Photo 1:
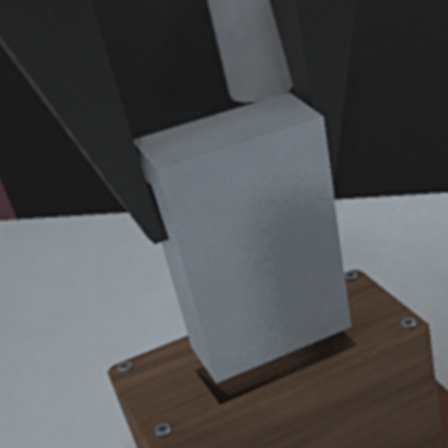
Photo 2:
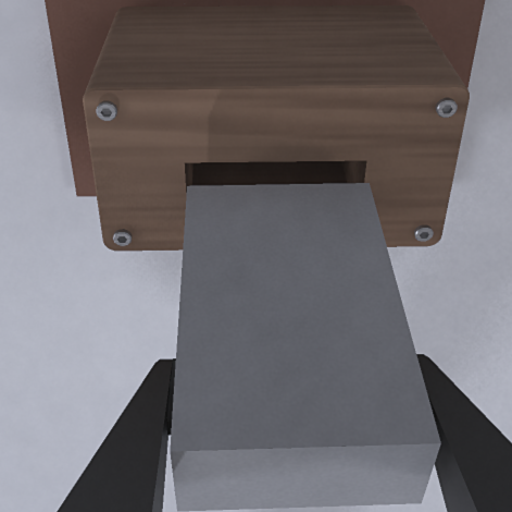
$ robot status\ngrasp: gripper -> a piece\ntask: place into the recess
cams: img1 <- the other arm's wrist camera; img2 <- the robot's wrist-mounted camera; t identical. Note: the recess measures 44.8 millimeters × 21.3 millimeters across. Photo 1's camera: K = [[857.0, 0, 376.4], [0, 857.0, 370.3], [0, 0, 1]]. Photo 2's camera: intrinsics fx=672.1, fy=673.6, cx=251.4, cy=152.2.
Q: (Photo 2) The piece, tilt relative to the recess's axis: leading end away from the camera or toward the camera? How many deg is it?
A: 5° toward
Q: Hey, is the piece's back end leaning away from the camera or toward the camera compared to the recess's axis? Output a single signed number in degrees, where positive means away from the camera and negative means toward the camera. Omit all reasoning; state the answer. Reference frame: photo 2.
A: 5
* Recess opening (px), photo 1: (276, 357)
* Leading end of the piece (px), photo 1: (271, 337)
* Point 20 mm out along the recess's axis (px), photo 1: (262, 301)
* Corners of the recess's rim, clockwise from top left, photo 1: (194, 370), (326, 315), (358, 345), (219, 405)
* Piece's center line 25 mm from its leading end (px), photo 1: (256, 265)
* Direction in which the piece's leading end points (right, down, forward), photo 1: [0.09, 0.76, 0.65]
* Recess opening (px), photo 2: (274, 197)
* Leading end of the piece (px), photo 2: (277, 215)
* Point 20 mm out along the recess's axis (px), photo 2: (280, 248)
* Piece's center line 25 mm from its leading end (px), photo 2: (285, 294)
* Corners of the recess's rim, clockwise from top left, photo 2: (184, 162), (366, 160), (359, 229), (188, 231)
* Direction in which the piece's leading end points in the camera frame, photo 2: [-0.04, -0.60, 0.80]
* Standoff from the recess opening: 7.5 mm
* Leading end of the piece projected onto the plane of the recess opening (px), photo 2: (275, 197)
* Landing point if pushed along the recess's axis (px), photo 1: (276, 357)
